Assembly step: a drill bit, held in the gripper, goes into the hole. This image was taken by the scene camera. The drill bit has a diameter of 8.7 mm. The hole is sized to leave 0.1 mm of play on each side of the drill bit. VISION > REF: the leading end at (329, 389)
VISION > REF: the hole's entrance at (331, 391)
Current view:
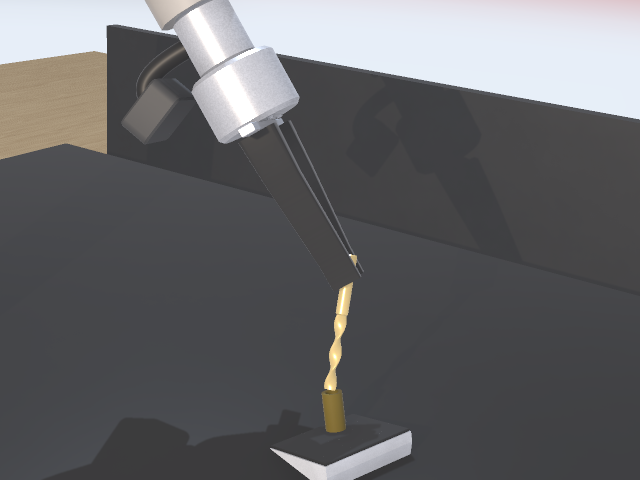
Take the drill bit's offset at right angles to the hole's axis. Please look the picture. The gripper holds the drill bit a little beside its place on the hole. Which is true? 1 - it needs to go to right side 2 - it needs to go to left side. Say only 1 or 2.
1

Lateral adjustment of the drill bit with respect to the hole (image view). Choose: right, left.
Right

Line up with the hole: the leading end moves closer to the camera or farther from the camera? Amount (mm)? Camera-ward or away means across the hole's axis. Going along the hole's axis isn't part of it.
Unclear from this view: probably between 3.0 mm closer and 8.0 mm farther. I'd look again from closer, or from another side.

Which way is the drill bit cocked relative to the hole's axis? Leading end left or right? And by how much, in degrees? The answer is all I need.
left, 16 deg

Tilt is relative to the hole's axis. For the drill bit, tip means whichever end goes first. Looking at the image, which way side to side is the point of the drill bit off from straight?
Left

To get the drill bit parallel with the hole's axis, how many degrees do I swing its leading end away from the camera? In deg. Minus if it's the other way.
9
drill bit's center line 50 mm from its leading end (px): (341, 318)
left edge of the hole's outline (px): (325, 392)
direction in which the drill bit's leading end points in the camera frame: [-0.16, 0.99, -0.03]
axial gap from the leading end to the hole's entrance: 1.9 mm
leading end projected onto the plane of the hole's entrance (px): (329, 392)
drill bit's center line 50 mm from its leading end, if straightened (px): (321, 320)
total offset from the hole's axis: 1.3 mm
